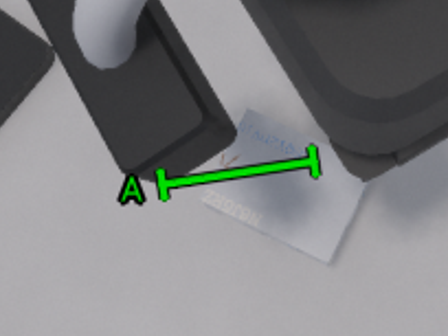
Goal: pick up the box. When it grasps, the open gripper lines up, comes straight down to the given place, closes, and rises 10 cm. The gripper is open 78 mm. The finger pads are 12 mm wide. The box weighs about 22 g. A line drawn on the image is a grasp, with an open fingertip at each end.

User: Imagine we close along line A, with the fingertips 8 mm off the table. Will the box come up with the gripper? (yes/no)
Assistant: no
